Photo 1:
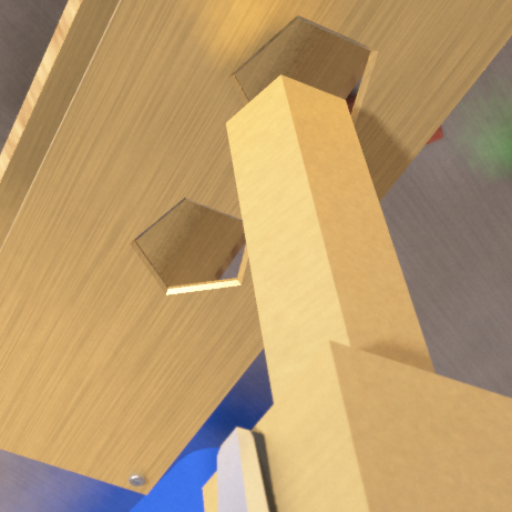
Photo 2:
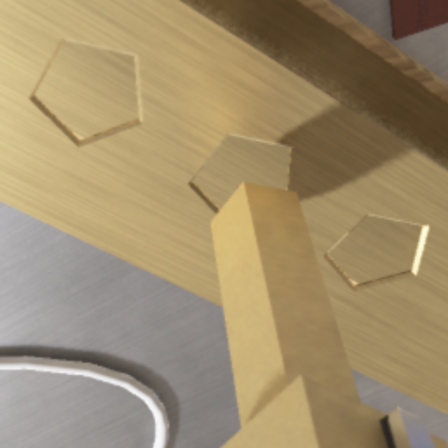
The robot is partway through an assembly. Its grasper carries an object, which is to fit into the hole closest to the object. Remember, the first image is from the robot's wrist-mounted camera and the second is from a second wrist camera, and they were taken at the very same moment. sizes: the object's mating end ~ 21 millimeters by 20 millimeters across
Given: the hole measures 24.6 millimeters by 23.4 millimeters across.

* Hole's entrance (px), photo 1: (304, 85)
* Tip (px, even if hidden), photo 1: (285, 123)
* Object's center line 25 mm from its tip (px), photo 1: (307, 210)
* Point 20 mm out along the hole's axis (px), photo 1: (315, 145)
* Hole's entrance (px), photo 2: (245, 180)
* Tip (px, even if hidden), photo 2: (256, 215)
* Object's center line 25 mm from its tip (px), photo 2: (271, 281)
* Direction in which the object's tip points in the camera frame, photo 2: [0.01, -0.70, 0.71]
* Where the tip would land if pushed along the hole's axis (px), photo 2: (253, 194)
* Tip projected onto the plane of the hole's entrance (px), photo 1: (281, 98)
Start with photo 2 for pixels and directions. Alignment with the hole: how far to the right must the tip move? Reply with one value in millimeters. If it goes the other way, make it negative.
-1
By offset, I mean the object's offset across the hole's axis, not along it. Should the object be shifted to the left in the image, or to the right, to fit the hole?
It should be shifted to the left.
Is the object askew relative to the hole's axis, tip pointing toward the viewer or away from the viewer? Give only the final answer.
Away
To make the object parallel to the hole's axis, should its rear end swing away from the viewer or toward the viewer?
Away
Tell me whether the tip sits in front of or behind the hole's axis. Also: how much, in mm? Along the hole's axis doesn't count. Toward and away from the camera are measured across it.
5 mm behind
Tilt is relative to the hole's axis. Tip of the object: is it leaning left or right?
Left.
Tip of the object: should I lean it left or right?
Right.
